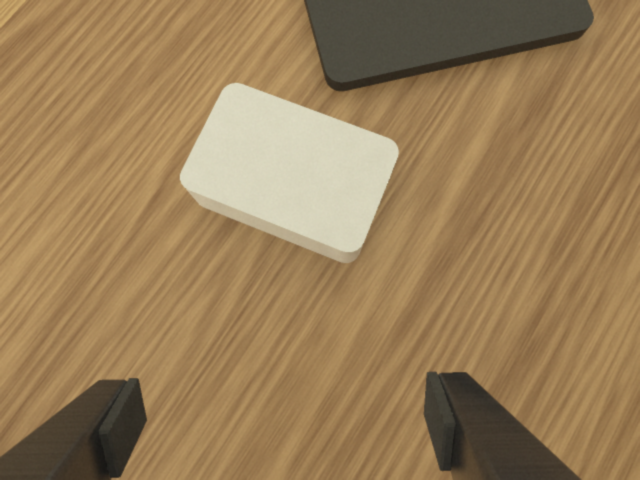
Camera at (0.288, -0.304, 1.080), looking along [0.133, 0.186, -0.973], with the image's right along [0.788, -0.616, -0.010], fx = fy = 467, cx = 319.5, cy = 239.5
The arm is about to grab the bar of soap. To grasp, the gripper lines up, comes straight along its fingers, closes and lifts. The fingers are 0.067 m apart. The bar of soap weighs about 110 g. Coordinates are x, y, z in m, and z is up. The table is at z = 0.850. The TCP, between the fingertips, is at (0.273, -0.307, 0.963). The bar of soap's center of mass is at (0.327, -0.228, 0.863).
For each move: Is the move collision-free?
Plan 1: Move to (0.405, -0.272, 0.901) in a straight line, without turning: Yes
